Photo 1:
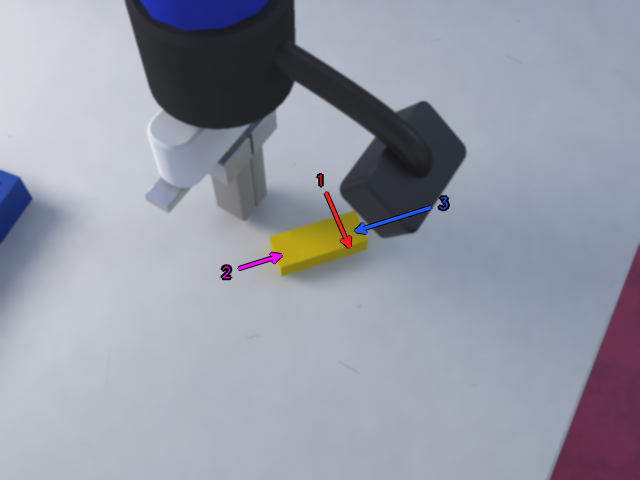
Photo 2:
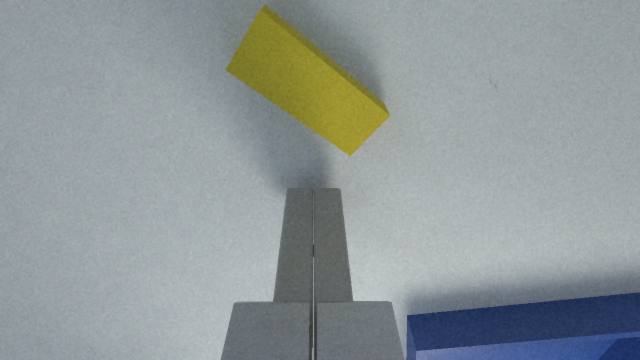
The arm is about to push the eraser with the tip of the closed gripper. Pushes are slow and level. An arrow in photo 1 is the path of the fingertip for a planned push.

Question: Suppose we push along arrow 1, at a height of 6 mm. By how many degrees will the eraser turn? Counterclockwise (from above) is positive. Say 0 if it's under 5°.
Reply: -53
